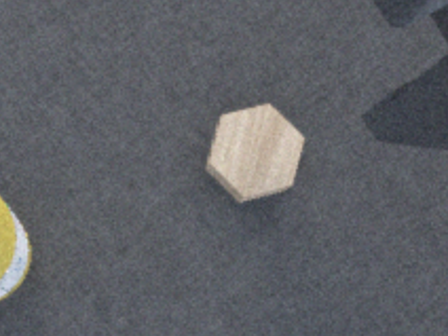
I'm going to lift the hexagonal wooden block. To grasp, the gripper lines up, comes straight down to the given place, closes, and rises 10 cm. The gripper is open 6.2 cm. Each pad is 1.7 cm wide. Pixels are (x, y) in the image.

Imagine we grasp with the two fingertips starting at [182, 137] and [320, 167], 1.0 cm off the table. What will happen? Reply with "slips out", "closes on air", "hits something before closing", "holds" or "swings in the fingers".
holds
